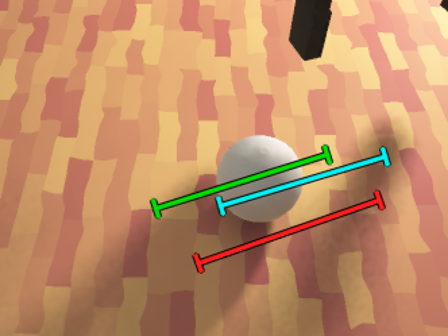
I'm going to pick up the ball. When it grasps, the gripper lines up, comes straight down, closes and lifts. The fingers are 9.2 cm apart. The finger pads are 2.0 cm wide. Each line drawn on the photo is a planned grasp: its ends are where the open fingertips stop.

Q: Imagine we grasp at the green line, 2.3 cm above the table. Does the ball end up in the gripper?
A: Yes.
